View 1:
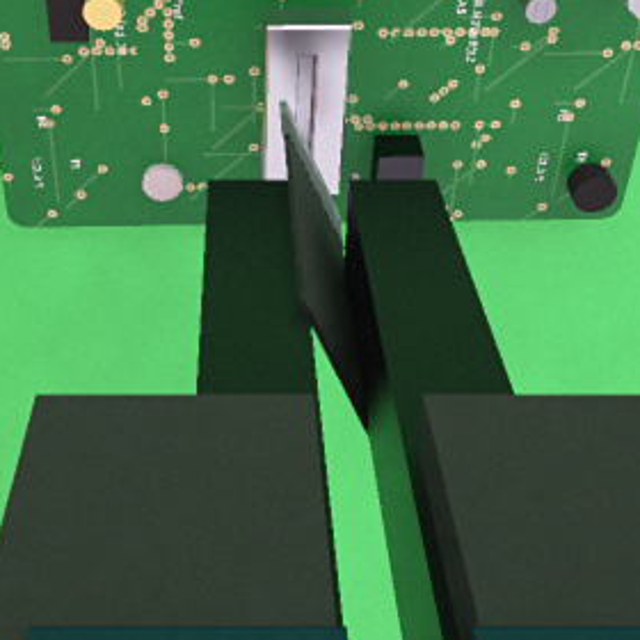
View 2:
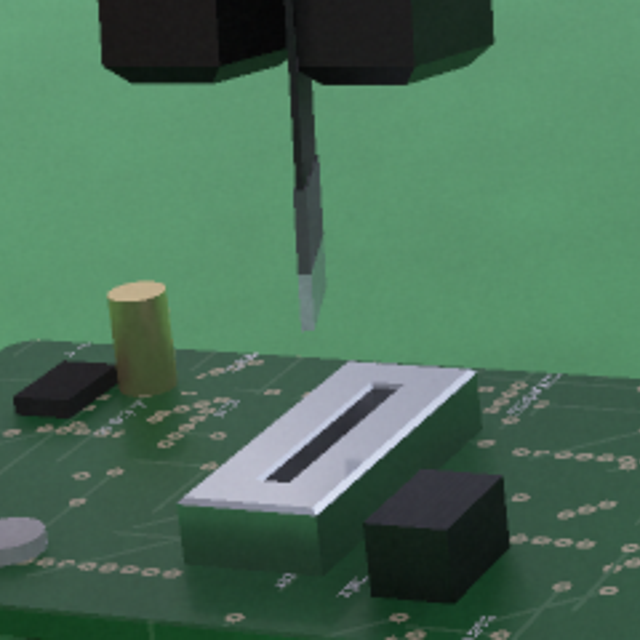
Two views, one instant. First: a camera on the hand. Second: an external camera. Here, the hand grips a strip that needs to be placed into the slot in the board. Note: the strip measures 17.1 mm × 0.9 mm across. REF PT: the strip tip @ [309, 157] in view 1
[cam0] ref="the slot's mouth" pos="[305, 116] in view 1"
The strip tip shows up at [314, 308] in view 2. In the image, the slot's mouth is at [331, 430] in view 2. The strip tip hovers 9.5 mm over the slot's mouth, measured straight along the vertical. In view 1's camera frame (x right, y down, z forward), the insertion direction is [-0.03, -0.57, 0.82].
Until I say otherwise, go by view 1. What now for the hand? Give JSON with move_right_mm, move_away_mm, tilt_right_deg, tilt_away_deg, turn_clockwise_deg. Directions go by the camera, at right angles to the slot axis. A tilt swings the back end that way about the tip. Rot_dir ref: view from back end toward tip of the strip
{"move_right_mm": 0.3, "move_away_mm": 0.1, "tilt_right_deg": 0, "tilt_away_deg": 9, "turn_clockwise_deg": 24}

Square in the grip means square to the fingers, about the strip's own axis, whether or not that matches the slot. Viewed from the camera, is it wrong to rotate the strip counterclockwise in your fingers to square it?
Yes
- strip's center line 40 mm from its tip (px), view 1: [334, 343]
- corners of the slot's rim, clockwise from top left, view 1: [299, 57], [316, 57], [310, 172], [295, 172]
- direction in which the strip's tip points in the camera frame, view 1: [0.00, -0.43, 0.90]
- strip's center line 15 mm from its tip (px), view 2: [302, 103]
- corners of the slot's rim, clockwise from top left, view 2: [260, 478], [372, 383], [398, 385], [287, 481]
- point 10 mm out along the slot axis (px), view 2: [316, 302]
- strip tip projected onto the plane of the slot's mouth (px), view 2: [328, 430]
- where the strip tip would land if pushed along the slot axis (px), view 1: [303, 116]
